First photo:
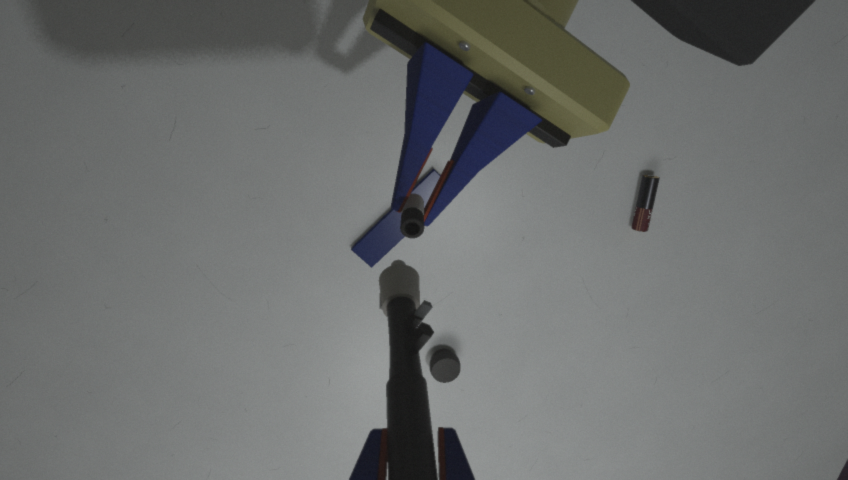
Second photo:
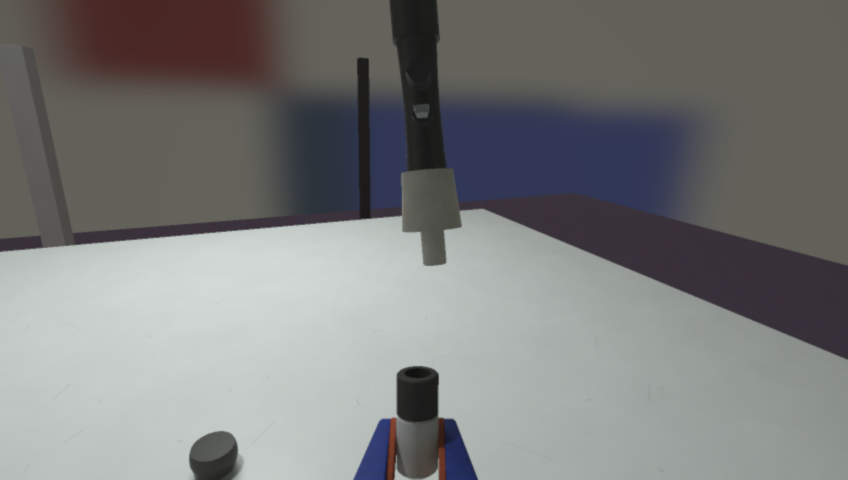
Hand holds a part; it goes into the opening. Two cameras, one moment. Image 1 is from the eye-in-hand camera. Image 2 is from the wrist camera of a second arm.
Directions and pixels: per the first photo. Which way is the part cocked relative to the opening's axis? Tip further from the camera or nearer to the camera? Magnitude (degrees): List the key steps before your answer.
If it were straight, the part would be seen about 36° from end-on
It's seen about 38° from end-on
Its back end leans 38 - 36 = 2° further from the camera, so its tip points nearer to the camera
Answer: 2 deg nearer
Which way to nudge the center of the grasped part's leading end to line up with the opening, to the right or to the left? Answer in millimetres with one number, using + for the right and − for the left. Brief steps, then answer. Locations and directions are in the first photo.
Tip at (398,265), opening at (412,228)
Gap along the axis ≈ 26.5 mm
Pushed straight in, it lands at (401,228)
Its miss has a component of 11.1 px to the left
Scale that way ≈ 2.34 px/mm
Offset = 11.1 / 2.34 = 4.7 mm
Answer: 4.7
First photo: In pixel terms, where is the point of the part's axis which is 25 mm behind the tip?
(401,312)
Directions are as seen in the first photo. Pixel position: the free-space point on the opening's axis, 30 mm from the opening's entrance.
(410,271)
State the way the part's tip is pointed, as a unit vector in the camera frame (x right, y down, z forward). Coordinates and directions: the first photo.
[-0.10, -0.55, 0.83]
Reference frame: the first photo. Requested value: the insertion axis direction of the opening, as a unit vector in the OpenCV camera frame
[-0.02, -0.53, 0.85]
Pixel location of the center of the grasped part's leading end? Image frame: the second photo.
(435,263)
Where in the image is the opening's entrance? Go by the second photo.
(417,373)
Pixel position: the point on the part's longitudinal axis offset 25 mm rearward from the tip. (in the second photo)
(426,161)
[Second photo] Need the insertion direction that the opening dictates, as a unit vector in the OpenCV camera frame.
[-0.01, 1.00, 0.05]
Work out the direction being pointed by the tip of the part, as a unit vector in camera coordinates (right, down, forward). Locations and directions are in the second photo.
[0.08, 0.99, 0.08]
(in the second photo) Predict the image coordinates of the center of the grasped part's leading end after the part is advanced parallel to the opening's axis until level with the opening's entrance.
(434,369)
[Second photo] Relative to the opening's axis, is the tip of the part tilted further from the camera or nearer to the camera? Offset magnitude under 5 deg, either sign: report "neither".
neither
